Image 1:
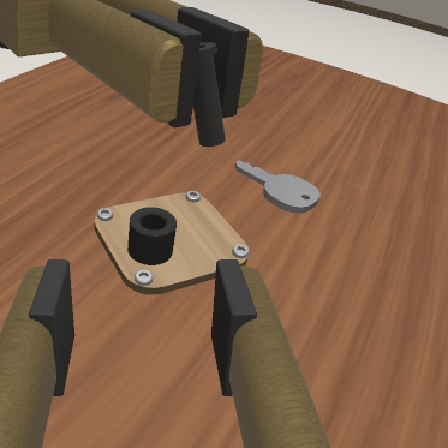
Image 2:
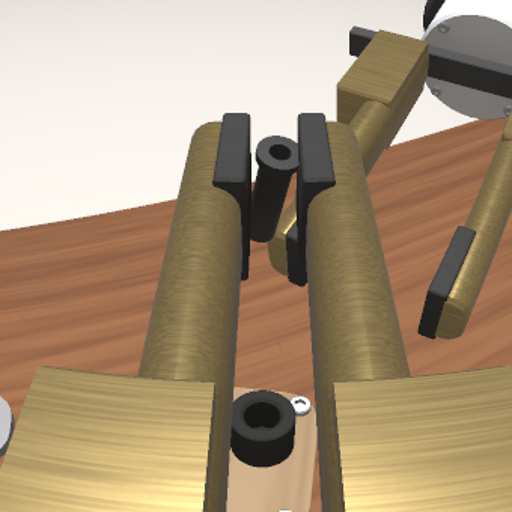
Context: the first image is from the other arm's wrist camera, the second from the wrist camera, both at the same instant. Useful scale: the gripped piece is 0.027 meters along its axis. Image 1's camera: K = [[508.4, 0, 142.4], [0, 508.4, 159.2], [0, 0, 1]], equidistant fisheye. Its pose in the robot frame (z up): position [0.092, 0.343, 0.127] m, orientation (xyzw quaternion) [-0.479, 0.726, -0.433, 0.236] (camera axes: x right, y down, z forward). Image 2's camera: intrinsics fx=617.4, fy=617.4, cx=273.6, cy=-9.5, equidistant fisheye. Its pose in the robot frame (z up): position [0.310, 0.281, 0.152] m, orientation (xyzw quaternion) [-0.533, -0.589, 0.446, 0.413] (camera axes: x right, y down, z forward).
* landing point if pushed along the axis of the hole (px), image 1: (192, 258)
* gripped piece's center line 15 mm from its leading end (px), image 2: (270, 189)
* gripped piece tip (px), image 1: (212, 141)
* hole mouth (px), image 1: (153, 220)
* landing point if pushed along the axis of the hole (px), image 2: (259, 349)
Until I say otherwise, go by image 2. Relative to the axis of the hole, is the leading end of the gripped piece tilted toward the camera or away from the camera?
away
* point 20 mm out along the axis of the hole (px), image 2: (262, 365)
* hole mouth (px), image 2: (262, 414)
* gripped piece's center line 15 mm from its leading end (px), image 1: (204, 90)
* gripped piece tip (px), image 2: (259, 230)
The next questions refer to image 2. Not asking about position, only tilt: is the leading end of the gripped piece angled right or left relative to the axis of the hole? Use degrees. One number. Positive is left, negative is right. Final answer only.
9
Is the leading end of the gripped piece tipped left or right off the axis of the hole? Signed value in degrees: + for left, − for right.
9
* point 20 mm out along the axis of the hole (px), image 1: (158, 172)
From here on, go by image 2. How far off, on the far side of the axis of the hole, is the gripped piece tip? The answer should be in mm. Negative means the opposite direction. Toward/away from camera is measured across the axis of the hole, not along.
22.8
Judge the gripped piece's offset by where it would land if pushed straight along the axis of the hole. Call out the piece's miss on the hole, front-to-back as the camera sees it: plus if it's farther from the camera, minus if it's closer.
+22.8 mm
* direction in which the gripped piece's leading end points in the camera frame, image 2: [-0.17, 0.86, 0.48]
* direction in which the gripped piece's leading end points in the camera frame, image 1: [0.19, 0.90, 0.39]
